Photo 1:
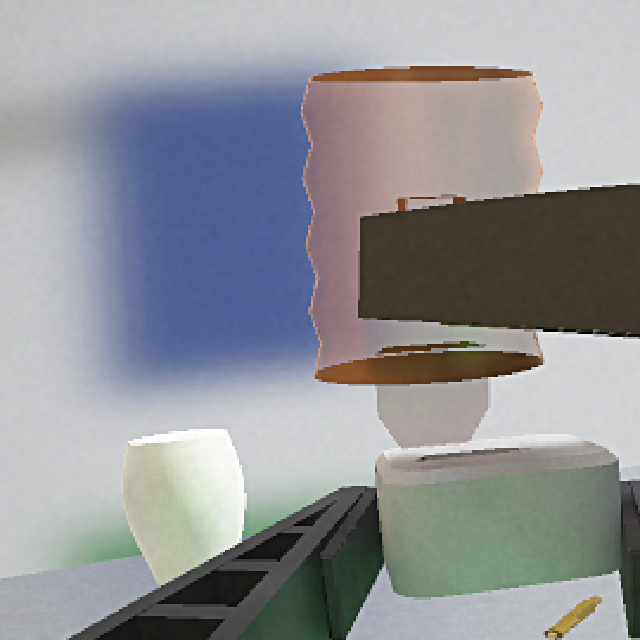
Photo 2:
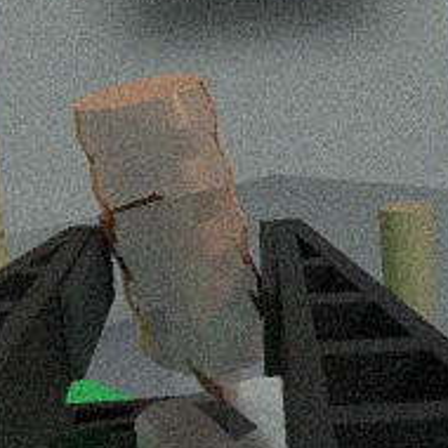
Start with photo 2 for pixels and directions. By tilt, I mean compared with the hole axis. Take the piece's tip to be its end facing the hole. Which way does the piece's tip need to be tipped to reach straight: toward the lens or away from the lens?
Toward the lens, by 5°.

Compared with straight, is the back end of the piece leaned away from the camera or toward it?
Toward the camera

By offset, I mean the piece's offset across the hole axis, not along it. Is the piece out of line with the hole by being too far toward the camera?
No

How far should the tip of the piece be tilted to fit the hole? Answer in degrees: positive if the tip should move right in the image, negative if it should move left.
-10°

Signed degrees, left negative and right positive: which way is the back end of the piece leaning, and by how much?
-10°

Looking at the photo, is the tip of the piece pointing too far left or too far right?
It's pointing too far right.

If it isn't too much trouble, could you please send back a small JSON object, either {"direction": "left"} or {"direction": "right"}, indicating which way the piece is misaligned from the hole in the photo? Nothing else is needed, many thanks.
{"direction": "left"}

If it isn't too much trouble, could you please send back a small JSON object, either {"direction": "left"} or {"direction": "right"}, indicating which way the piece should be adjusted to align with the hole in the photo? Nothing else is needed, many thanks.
{"direction": "right"}

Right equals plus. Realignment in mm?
0.7 mm
